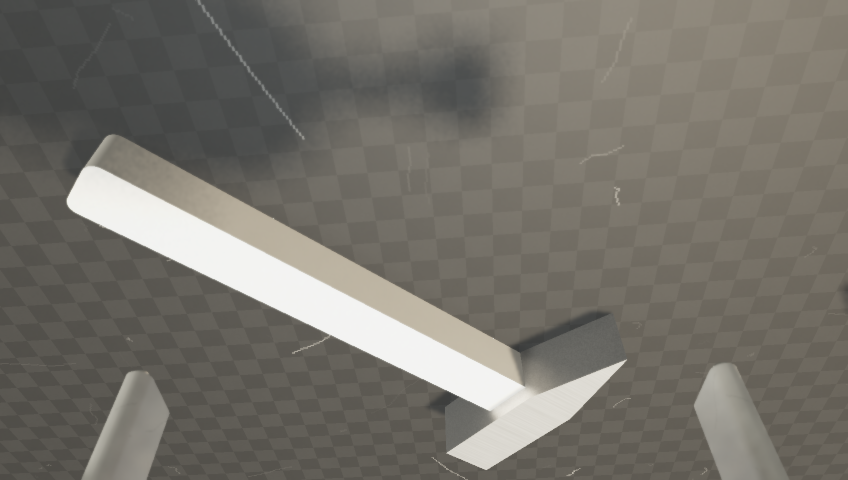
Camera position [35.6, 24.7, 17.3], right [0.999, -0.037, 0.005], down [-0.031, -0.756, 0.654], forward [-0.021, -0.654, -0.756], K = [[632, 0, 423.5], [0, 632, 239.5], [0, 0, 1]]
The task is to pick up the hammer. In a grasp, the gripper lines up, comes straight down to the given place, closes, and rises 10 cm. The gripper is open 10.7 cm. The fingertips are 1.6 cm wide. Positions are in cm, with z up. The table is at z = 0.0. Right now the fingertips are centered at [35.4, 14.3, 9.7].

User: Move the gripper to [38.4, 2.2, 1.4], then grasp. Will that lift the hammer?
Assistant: Yes.
